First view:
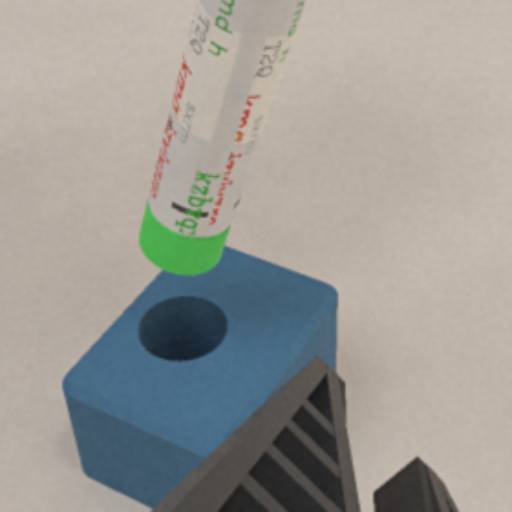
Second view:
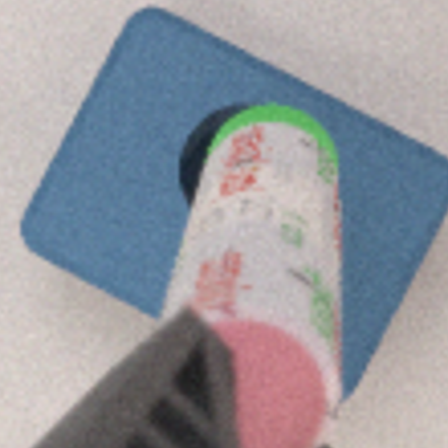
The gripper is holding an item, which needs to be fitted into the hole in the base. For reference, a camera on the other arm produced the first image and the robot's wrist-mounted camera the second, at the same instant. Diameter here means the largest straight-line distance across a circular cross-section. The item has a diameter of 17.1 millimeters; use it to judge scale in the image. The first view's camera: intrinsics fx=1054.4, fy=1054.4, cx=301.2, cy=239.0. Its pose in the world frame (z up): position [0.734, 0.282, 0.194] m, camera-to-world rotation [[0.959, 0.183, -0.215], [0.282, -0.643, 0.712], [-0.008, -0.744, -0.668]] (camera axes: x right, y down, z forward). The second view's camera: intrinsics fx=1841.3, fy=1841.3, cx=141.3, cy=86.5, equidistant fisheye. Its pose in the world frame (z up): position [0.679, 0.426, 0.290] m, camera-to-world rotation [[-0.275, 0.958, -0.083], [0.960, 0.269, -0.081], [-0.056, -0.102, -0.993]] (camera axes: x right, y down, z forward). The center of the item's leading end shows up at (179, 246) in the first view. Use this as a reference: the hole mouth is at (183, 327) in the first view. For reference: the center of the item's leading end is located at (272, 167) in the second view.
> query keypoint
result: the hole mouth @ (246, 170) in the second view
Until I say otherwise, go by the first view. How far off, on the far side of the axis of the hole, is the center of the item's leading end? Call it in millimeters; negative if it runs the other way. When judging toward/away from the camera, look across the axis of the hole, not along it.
+3.3

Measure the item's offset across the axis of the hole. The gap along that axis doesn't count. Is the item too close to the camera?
No.

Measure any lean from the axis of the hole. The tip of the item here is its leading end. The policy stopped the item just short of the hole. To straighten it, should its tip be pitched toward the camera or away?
Its tip should be pitched toward the camera.

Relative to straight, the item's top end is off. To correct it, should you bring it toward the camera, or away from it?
away

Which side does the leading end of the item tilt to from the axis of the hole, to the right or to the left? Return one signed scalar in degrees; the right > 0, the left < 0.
-15.7

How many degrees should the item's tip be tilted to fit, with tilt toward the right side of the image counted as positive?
15.7°

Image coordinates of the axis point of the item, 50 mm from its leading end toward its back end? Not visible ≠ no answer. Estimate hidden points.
(237, 48)

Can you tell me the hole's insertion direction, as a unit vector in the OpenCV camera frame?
[0.01, 0.74, 0.67]

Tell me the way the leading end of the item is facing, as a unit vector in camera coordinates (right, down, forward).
[-0.28, 0.68, 0.68]

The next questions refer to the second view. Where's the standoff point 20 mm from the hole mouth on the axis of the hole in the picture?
(246, 162)

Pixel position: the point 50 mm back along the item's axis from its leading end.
(257, 276)

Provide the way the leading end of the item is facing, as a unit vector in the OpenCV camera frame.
[0.10, -0.18, 0.98]

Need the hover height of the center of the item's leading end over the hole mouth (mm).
20.2 mm

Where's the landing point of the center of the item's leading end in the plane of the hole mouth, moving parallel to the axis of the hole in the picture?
(270, 175)

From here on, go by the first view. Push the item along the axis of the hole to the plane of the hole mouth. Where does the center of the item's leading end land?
(187, 316)

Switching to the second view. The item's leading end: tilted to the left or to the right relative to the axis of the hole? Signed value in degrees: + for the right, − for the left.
+2.7

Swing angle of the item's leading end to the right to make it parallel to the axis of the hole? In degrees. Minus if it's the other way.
-2.7
